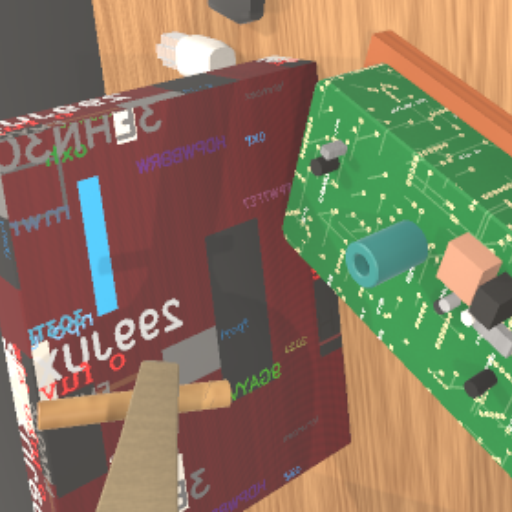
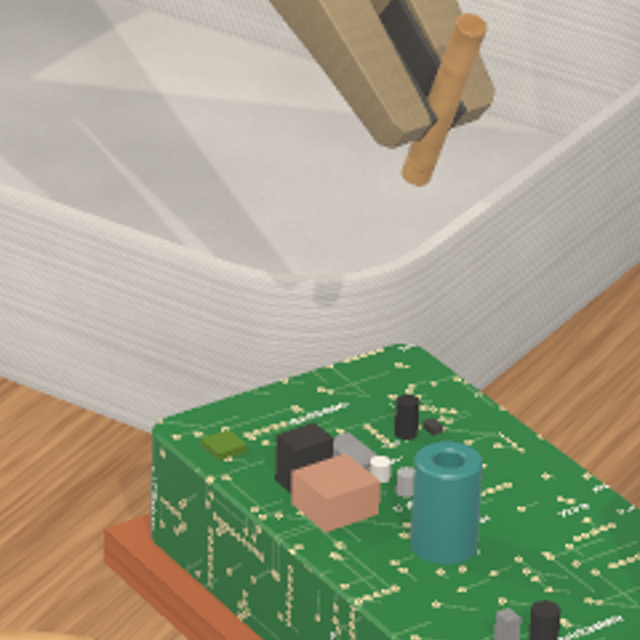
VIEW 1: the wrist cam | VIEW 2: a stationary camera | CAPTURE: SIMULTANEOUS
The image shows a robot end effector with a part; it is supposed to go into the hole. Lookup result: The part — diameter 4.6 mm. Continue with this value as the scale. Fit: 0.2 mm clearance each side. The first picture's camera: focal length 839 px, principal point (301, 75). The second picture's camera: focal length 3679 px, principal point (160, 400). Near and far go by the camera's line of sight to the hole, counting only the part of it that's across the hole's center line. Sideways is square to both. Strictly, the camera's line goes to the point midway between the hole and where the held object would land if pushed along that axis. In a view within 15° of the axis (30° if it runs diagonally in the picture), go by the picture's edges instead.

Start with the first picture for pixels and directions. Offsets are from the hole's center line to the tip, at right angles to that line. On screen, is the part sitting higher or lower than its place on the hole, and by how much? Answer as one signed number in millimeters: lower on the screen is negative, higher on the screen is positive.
-10.7 mm
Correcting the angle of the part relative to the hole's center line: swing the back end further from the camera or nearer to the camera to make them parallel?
Nearer
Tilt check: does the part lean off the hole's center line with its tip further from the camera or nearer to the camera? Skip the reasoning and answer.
Nearer
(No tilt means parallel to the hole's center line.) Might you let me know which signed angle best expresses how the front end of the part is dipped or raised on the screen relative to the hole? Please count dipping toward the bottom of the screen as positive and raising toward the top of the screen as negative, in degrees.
+19°
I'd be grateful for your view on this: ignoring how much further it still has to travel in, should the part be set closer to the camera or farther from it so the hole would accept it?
farther
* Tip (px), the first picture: (228, 393)
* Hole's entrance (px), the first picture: (360, 265)
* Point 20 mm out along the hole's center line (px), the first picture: (290, 298)
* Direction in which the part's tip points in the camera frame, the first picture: [0.94, 0.01, 0.34]
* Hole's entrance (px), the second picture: (449, 458)
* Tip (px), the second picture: (415, 175)
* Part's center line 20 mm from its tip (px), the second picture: (449, 84)
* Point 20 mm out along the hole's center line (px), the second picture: (455, 347)
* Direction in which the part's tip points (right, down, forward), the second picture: [-0.20, 0.62, 0.76]
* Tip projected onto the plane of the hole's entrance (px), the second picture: (402, 422)
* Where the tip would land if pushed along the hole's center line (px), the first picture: (398, 303)
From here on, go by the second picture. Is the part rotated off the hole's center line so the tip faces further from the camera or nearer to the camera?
Further
